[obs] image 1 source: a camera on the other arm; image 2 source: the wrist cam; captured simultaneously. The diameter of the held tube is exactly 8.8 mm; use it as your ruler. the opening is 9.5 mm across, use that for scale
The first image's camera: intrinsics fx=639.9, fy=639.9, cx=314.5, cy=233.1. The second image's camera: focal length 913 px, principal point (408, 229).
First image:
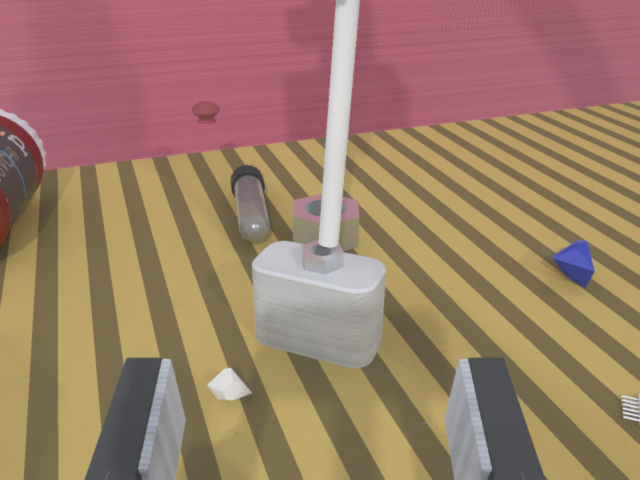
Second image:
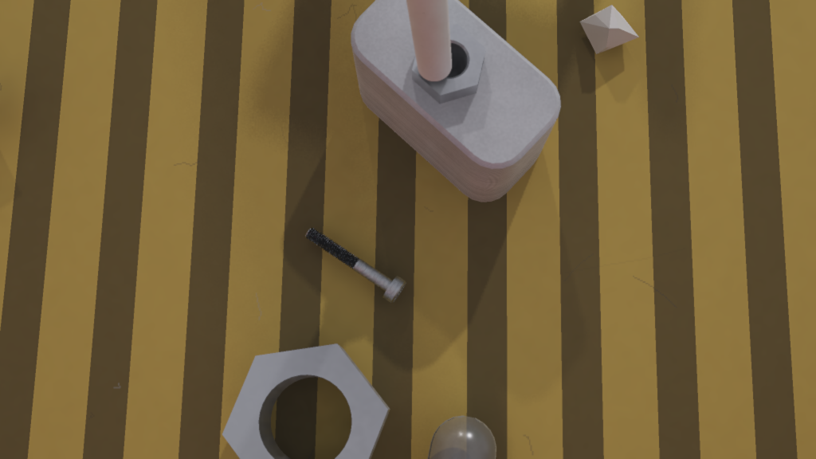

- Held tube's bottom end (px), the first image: (328, 242)
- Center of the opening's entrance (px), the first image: (322, 249)
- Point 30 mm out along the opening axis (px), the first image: (322, 186)
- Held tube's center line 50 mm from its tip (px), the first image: (337, 133)
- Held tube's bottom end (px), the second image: (434, 64)
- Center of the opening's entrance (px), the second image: (449, 59)
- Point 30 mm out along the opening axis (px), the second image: (453, 9)
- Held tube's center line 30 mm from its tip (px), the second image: (428, 14)
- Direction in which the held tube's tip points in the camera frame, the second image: [0.07, 0.19, 0.98]
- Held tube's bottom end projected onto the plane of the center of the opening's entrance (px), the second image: (434, 67)
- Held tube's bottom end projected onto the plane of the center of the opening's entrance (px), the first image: (328, 246)

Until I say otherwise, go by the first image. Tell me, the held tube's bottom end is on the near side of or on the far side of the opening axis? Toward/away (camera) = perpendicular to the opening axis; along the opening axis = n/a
Far side

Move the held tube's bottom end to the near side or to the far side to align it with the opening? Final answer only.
Near side

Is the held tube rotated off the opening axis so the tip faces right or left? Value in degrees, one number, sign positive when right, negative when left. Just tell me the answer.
-3.4

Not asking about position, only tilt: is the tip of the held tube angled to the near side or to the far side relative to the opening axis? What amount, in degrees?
Near side, 1.1 deg

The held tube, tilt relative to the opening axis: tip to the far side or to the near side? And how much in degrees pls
Near side, 1.1 deg

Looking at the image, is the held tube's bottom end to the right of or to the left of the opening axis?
Right

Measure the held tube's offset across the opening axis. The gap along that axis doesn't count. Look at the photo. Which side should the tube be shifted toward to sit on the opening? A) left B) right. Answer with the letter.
A

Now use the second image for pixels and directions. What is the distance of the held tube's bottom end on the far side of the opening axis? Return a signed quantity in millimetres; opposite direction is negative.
-2.5
